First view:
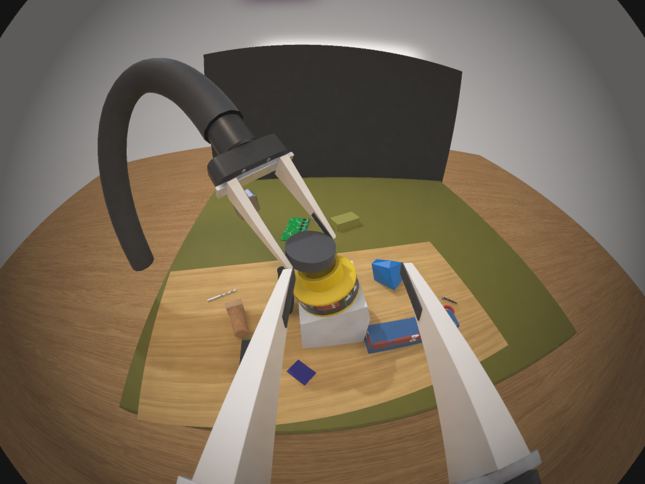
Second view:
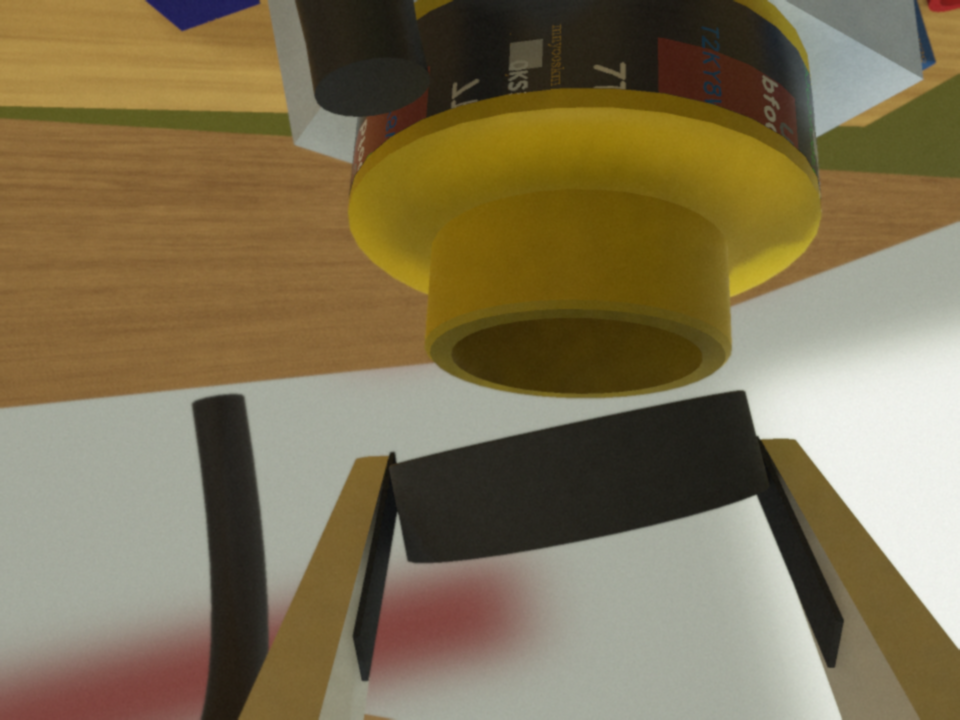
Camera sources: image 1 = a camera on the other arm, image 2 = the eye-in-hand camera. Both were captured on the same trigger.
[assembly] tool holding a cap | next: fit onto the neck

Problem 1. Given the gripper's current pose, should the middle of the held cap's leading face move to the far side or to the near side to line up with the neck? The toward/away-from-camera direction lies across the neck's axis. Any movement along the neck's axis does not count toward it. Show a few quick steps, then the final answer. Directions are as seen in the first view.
The first view: leading end at (310, 255), neck at (318, 264)
The second view: leading end at (563, 429), neck at (574, 361)
Let g be the gap along the axis, d the offset away from the first view's camera, and s the offset to the right in the first view
s ≈ -4.4 mm
In the first view it looks 13.4 mm out along the axis: 0.74 g + 0.67 d + 0.01 s = 13.4
In the second view it looks 11.0 mm out along the axis: 0.95 g - 0.27 d + 0.14 s = 11.0
Solving: g = 13.6 mm, d = 5.0 mm
Answer: near side
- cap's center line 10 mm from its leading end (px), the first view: (310, 248)
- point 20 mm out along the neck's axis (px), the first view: (313, 252)
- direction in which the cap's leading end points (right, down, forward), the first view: [-0.05, 0.79, 0.61]
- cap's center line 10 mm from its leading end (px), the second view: (577, 490)
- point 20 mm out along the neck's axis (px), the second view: (572, 476)
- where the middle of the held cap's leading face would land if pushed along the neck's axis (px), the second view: (565, 349)
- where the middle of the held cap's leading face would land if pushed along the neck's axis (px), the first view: (313, 263)

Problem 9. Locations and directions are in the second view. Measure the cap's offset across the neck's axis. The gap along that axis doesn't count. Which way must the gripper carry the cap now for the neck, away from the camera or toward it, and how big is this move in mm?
Away from the camera, 6.5 mm.

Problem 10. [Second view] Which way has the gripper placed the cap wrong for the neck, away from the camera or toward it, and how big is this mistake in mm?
Toward the camera, 6.5 mm.
